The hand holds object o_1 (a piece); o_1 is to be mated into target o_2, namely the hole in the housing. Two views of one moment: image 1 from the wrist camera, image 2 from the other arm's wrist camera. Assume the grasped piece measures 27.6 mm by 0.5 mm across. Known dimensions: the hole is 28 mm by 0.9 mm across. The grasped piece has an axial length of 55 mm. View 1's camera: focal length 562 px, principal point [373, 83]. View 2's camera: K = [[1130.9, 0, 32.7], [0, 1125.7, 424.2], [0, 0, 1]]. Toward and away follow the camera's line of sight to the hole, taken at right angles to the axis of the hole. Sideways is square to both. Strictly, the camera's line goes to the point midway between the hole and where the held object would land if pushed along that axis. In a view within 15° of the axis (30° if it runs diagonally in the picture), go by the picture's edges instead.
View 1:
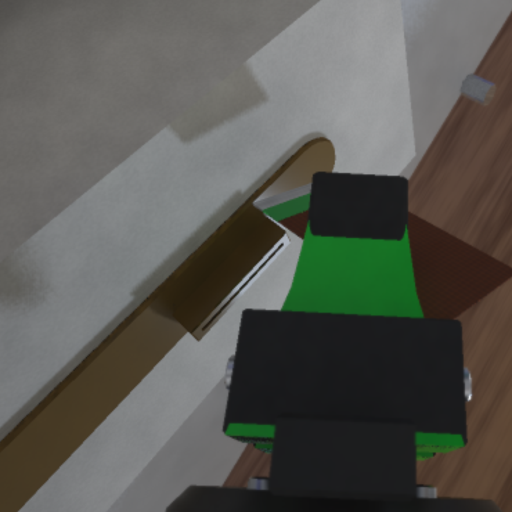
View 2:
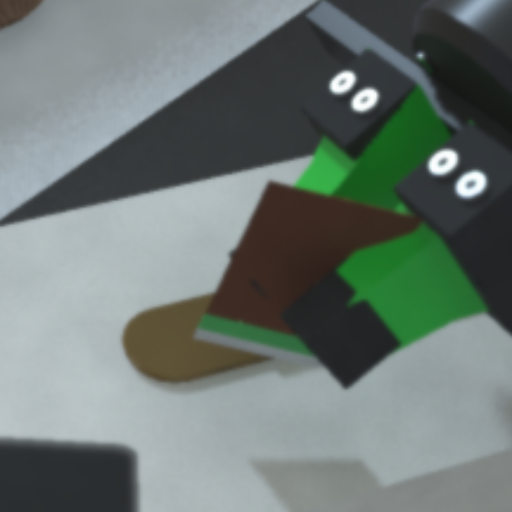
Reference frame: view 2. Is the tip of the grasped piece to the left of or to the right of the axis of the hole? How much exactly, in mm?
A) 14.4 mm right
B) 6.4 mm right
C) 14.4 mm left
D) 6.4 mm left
D
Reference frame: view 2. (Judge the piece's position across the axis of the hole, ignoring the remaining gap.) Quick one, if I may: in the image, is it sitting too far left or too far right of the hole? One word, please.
left
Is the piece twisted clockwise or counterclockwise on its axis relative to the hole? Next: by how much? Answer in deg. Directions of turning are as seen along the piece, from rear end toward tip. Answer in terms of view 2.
clockwise, 31 degrees
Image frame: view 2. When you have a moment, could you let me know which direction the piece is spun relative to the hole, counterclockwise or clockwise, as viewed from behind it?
Clockwise
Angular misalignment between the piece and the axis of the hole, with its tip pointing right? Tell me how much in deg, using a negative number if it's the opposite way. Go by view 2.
-9
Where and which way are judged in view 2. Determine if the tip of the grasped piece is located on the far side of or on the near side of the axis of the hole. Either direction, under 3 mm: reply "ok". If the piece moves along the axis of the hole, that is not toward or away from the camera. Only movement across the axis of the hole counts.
near side
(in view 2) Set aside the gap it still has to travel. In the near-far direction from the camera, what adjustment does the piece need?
Move it farther from the camera.
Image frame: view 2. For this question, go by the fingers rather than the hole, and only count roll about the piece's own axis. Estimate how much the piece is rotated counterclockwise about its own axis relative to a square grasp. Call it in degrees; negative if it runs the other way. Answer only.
-30
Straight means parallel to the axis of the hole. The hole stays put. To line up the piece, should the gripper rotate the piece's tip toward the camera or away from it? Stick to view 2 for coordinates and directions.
Rotate the tip 9° toward the camera.
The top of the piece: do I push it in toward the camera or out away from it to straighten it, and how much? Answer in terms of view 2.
Out away from the camera, 9 degrees
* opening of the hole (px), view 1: [244, 284]
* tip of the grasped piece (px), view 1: [298, 187]
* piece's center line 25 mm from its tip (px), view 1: [369, 231]
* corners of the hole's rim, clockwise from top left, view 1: [281, 244], [282, 245], [204, 329], [203, 327]
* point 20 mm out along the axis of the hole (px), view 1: [299, 332]
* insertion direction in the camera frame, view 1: [-0.77, -0.40, 0.49]
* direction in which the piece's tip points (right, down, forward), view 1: [-0.71, -0.26, 0.65]
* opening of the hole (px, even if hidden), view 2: [307, 277]
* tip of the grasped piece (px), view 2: [255, 352]
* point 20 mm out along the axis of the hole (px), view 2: [326, 212]
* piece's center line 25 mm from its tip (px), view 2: [292, 290]
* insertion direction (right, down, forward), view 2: [-0.01, 0.60, 0.80]
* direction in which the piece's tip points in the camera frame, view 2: [-0.11, 0.42, 0.90]
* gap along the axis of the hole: 3.1 mm
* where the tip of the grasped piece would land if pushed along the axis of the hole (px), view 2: [253, 361]
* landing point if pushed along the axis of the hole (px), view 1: [290, 181]
